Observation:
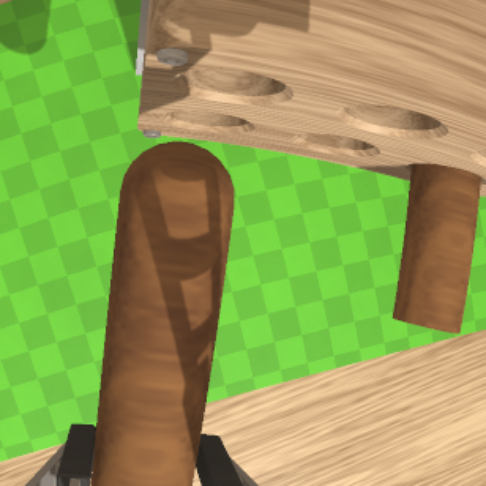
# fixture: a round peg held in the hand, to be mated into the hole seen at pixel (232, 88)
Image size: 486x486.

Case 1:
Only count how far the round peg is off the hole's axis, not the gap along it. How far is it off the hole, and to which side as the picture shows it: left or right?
10 mm to the left

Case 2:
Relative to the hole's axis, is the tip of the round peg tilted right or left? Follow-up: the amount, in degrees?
Right, 1°

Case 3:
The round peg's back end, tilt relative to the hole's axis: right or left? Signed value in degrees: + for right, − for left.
-1

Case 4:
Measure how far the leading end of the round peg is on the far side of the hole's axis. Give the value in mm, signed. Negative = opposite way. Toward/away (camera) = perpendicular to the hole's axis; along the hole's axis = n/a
-13

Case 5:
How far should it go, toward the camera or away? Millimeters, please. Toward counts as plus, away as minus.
-13 mm

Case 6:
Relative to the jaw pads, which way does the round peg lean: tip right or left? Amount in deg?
Right, 1°
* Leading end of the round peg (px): (183, 143)
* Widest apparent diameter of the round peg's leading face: 23 px
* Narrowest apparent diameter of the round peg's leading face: 4 px
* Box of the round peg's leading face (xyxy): [172, 141, 195, 145]
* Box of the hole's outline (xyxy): [179, 71, 285, 102]
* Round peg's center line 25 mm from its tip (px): (171, 248)
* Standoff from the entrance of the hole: 19 mm
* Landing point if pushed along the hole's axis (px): (190, 68)
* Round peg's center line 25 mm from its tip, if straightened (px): (173, 249)
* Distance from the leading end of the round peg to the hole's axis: 16 mm
